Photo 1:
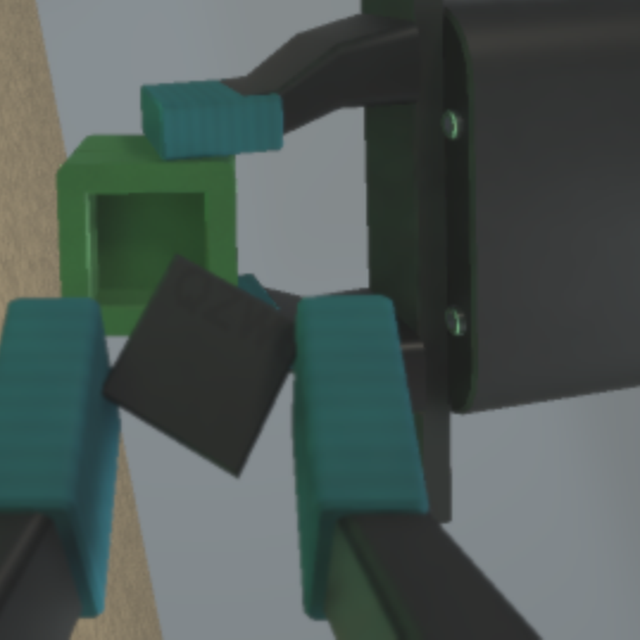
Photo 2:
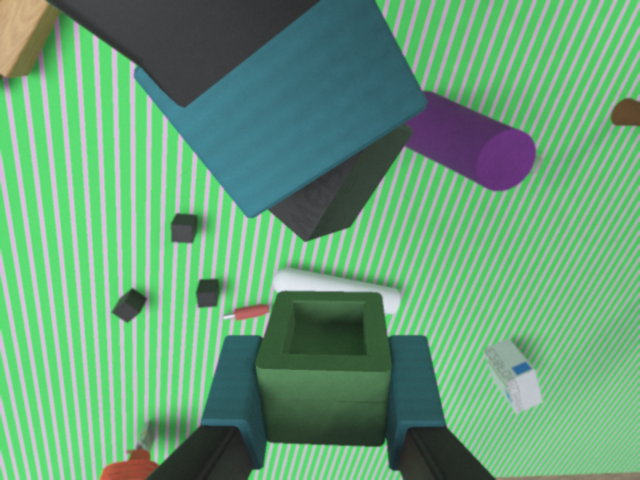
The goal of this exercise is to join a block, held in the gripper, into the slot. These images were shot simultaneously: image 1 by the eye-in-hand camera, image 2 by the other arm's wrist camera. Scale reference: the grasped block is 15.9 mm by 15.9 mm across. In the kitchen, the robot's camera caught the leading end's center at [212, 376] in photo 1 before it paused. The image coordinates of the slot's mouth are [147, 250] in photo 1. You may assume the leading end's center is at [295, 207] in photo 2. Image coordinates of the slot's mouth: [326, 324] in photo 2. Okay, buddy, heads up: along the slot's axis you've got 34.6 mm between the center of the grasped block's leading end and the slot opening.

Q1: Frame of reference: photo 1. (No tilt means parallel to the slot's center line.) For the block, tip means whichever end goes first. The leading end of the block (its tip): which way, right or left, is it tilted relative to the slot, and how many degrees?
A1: Right, 5.6°
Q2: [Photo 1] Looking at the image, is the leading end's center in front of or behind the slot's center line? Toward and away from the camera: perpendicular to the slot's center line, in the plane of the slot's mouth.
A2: Behind
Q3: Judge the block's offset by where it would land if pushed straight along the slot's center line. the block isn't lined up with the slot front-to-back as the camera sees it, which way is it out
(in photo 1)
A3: back, away from the camera
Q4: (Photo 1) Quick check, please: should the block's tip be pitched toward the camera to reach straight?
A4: Yes
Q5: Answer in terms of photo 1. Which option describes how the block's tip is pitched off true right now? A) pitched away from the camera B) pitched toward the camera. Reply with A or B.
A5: A
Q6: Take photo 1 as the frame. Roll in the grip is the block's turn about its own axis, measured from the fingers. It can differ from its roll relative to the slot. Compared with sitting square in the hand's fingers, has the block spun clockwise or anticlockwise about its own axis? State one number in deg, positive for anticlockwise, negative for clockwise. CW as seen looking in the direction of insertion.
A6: -28.8
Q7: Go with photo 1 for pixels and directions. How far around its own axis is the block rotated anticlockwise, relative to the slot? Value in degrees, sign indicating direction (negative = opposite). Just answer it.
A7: -28.7
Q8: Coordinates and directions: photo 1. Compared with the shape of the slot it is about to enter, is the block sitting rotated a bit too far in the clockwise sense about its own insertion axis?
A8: Yes
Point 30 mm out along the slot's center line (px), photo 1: [124, 328]
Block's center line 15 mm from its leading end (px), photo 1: [207, 365]
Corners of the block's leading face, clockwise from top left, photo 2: [238, 184], [289, 182], [345, 228], [304, 241]
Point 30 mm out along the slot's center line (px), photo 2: [324, 209]
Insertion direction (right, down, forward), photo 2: [0.01, 0.90, 0.43]
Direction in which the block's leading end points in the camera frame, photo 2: [-0.50, 0.77, 0.39]
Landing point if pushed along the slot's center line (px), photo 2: [304, 358]
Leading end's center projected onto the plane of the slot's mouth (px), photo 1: [217, 274]
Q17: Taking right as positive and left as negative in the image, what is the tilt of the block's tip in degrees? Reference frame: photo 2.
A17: -30.4°
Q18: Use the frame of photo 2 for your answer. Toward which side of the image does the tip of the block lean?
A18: Left
